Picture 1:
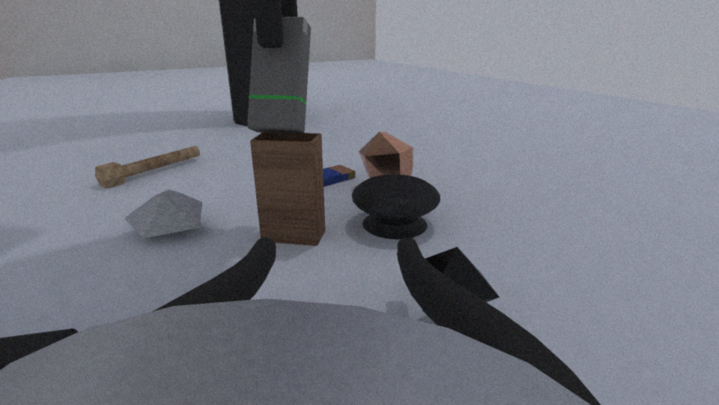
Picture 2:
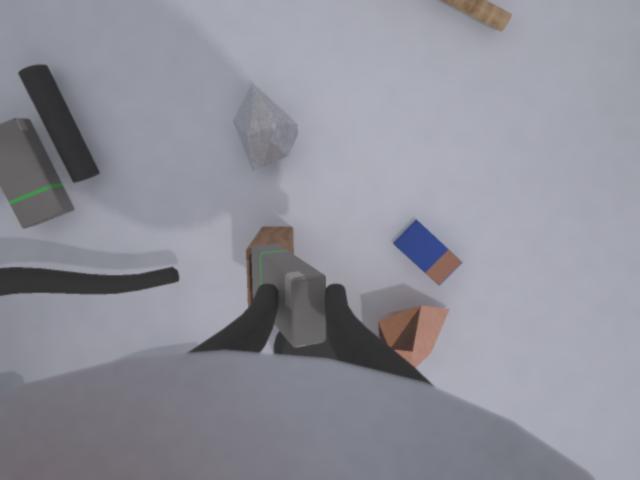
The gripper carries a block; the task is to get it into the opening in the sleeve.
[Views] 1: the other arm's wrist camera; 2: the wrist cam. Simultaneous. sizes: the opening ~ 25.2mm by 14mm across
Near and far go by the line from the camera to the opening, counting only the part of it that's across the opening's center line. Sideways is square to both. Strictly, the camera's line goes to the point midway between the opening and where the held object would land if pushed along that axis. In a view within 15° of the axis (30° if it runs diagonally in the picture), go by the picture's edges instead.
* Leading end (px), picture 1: (276, 131)
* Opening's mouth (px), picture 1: (286, 136)
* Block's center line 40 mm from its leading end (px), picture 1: (282, 39)
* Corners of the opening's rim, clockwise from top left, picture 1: (253, 139), (264, 131), (318, 133), (310, 142)
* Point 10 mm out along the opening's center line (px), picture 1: (284, 113)
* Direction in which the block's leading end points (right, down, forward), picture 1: [-0.06, 1.00, 0.00]
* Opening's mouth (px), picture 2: (266, 281)
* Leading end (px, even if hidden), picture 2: (265, 271)
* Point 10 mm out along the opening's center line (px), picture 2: (264, 288)
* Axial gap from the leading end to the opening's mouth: 2 mm
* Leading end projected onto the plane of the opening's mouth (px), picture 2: (266, 270)
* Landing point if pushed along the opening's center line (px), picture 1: (276, 136)
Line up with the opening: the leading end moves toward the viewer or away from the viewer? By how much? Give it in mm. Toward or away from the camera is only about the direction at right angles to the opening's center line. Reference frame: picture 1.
Toward, 1 mm
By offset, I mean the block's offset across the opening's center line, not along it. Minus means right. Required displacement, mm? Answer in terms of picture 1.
-4 mm
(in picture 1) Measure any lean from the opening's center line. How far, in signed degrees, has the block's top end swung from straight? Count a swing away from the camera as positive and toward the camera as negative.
+21.8°
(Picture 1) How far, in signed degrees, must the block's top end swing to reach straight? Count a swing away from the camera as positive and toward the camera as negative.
-21.8°
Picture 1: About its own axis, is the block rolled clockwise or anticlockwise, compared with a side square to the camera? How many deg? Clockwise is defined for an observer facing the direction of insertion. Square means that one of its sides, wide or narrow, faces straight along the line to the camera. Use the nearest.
Clockwise, 20.3°
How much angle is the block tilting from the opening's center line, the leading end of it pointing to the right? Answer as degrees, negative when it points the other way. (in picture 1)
-8.0
